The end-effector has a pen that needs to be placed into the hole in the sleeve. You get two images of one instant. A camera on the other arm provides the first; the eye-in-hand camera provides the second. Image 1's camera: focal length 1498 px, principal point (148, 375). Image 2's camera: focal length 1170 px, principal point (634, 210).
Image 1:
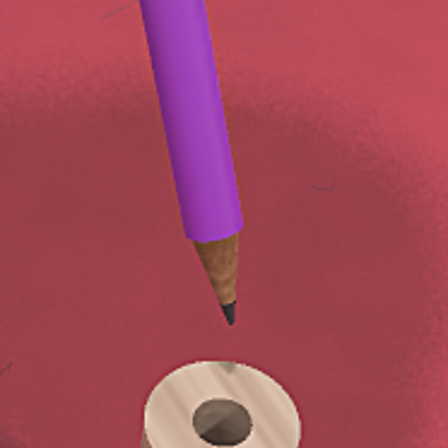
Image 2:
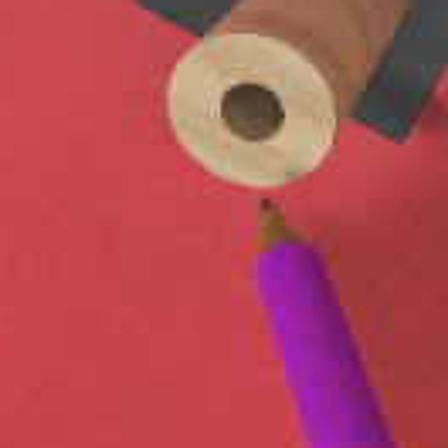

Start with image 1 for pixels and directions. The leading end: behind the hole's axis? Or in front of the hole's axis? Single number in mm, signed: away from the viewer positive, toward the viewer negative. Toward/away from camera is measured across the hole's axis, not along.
7.4

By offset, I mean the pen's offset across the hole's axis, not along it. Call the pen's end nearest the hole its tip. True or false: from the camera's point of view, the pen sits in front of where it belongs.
False

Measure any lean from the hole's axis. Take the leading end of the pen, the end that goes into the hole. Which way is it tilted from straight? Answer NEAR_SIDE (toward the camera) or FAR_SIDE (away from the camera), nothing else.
NEAR_SIDE

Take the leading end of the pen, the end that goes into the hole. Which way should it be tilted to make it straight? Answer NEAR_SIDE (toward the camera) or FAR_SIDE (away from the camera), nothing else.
FAR_SIDE

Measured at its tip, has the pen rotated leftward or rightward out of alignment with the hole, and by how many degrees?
Rightward, 19°

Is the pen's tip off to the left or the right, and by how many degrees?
The right, 19°
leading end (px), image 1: (231, 323)
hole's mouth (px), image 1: (222, 422)
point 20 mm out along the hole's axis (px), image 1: (241, 326)
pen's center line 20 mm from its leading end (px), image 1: (205, 181)
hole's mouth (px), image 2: (252, 112)
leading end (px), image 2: (264, 199)
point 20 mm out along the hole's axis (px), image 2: (201, 178)
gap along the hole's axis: 11.5 mm
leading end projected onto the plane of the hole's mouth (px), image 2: (288, 160)
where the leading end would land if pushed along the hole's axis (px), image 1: (221, 377)

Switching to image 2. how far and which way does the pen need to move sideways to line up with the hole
3.6 mm left

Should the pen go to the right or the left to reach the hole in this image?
The left
